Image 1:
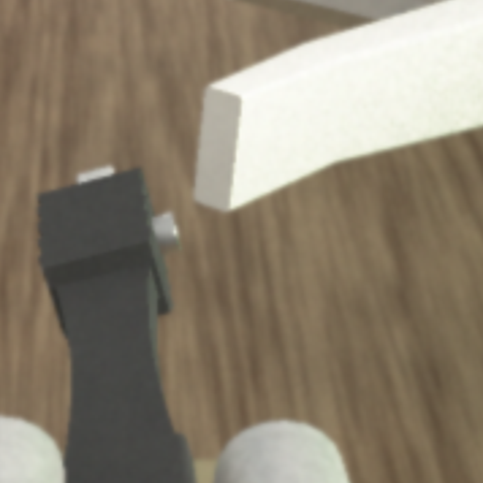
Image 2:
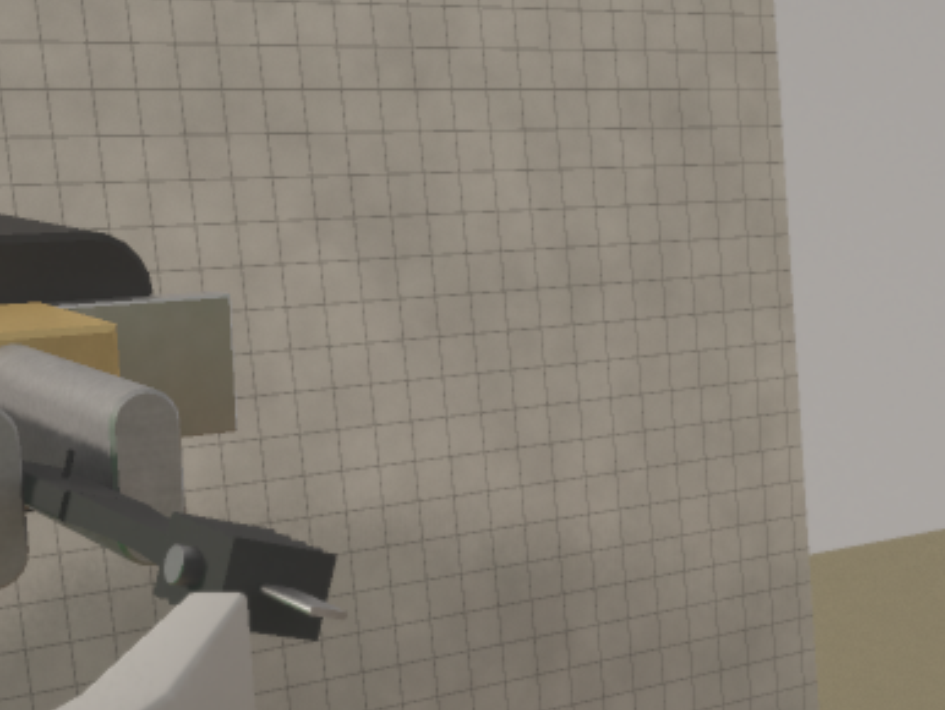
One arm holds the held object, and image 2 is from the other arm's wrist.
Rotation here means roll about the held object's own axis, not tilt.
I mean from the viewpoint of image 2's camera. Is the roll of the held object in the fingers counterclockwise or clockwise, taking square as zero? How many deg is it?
Clockwise, 17°
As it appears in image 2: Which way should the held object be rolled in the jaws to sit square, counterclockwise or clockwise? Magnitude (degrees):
Counterclockwise, 17°
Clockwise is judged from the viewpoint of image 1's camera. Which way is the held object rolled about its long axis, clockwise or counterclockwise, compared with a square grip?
Counterclockwise
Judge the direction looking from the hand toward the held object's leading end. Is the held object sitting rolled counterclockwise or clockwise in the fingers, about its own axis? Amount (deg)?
Counterclockwise, 17°
